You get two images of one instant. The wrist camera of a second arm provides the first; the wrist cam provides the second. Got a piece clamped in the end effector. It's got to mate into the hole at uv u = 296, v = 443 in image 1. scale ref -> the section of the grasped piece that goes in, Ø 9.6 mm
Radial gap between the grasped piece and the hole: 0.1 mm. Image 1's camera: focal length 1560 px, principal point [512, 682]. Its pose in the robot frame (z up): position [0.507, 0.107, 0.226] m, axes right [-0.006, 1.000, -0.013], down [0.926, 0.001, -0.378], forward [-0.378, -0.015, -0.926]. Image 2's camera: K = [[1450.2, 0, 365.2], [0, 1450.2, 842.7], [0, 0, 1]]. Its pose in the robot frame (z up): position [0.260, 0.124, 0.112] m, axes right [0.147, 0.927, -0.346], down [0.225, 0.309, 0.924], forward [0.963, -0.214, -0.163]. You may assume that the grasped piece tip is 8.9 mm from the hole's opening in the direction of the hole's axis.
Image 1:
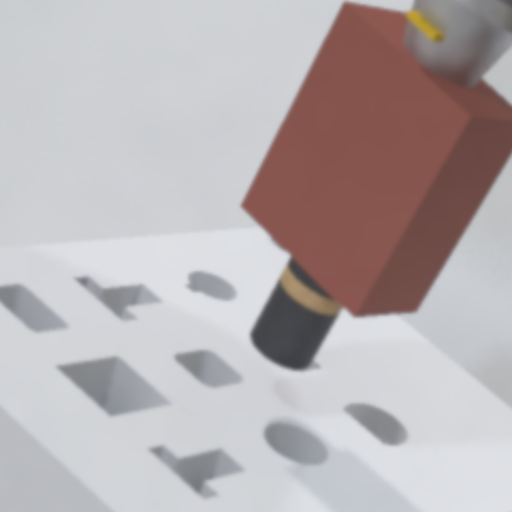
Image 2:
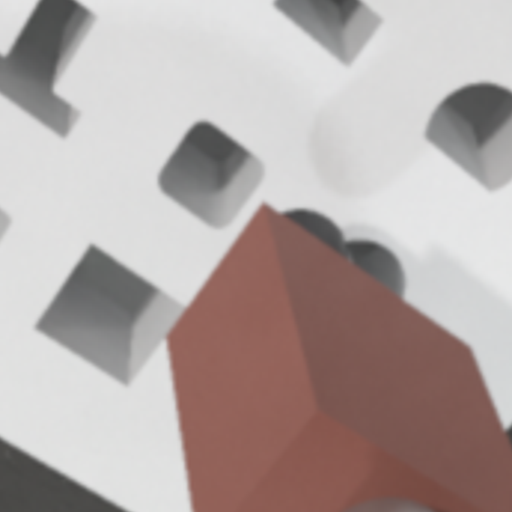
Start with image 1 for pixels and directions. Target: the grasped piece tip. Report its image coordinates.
[279, 350]

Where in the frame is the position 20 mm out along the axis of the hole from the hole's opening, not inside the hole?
[347, 325]

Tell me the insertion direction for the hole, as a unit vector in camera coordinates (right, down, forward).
[-0.43, 0.72, 0.55]

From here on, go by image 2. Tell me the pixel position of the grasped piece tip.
[297, 255]

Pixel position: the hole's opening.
[358, 285]

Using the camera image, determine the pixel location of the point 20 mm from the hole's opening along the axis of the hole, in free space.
[372, 390]

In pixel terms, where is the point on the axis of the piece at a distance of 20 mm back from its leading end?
[329, 368]

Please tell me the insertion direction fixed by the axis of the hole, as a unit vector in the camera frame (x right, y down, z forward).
[-0.07, -0.75, 0.66]

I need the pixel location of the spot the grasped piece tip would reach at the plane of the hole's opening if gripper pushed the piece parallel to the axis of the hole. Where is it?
[294, 212]

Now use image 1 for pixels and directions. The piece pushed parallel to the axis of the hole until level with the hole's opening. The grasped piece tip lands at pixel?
[258, 401]

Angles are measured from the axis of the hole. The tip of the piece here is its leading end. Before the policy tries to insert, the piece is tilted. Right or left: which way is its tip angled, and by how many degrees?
Left, 5.9 degrees

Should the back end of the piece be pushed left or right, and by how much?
Left, 5.9°

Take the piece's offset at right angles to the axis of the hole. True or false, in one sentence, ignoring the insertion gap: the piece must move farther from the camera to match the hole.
False, it must not move farther from the camera.

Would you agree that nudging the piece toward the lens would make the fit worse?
No

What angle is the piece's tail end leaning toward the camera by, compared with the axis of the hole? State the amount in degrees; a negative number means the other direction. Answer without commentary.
0.0
